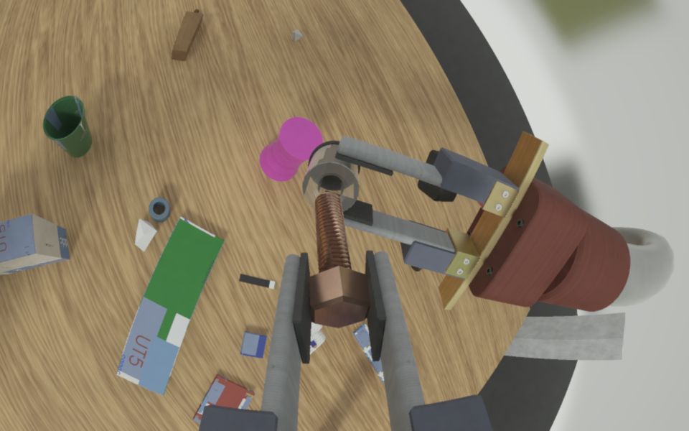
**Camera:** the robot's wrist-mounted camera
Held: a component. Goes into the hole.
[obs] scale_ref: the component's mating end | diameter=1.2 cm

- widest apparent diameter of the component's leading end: 26 px
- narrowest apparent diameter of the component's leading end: 20 px
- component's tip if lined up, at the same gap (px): [328, 200]
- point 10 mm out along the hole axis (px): [329, 198]
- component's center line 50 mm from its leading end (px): [338, 302]
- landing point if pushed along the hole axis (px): [329, 190]
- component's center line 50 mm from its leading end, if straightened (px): [315, 278]
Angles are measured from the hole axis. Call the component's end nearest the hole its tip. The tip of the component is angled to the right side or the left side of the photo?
It is angled to the left side.
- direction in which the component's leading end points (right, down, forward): [-0.11, -0.68, 0.72]
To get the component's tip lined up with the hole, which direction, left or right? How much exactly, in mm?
right, 0.4 mm
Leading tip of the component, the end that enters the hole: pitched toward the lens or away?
Toward the lens
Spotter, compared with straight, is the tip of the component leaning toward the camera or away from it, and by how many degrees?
Toward the camera, 13°
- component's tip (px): [327, 201]
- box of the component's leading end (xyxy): [314, 191, 340, 211]
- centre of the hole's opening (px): [330, 189]
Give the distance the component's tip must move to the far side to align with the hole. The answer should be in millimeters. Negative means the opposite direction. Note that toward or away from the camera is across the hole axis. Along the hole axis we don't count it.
-0.8
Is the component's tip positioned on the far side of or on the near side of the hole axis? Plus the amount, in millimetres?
far side, 0.8 mm
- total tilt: 16°
